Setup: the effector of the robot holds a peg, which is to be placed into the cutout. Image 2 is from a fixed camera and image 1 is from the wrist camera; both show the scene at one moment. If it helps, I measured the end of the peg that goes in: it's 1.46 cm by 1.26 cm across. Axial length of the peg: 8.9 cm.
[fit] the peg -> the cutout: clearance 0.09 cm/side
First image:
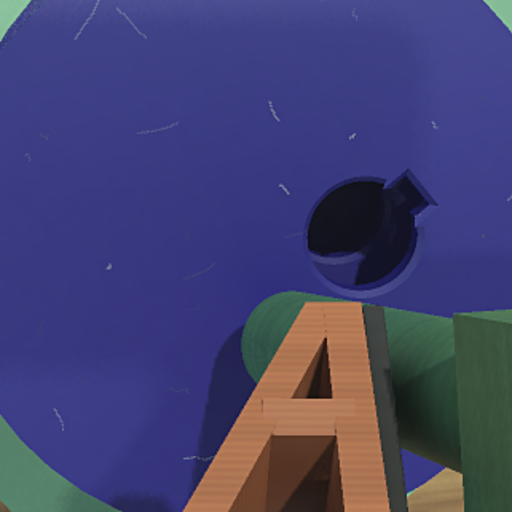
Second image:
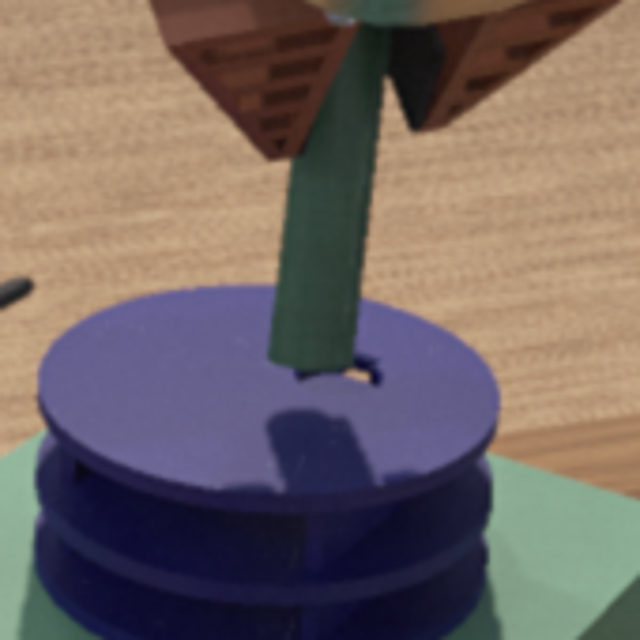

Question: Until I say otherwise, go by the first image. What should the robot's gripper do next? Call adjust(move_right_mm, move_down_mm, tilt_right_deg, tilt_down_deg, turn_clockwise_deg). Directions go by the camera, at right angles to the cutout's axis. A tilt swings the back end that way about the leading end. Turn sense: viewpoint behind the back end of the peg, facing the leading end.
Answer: adjust(10.9, -10.7, -9, 12, -39)
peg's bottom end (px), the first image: (291, 344)
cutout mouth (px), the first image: (364, 237)
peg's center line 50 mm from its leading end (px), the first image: (487, 401)
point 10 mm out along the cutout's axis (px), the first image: (384, 257)
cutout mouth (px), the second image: (339, 375)
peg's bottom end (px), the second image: (303, 363)
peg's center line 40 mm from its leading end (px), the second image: (331, 127)
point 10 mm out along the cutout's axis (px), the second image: (342, 322)
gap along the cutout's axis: 8.6 mm
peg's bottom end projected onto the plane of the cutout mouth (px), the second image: (301, 409)
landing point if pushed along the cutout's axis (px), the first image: (279, 322)
